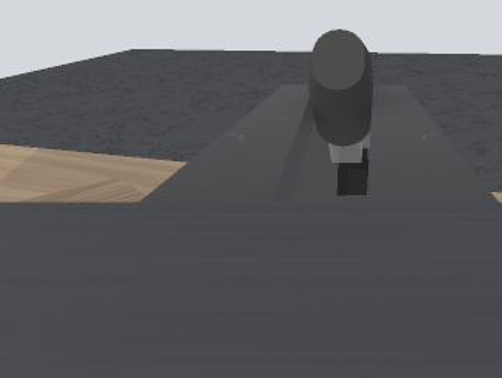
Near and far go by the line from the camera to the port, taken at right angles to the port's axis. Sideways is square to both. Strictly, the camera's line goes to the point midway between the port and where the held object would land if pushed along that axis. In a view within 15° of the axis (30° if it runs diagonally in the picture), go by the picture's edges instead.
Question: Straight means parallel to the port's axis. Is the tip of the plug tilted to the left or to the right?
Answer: The tip is tilted to the left.
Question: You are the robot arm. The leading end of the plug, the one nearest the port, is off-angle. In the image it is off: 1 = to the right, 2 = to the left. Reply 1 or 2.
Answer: 2
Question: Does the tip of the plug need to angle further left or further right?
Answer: Further right
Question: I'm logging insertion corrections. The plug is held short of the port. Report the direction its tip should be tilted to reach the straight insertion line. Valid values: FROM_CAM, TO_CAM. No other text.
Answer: TO_CAM
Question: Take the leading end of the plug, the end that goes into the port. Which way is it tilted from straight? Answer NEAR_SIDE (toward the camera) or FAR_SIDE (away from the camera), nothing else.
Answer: FAR_SIDE
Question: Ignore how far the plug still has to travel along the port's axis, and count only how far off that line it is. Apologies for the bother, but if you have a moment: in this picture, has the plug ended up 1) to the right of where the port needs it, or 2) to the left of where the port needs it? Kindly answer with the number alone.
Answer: 1
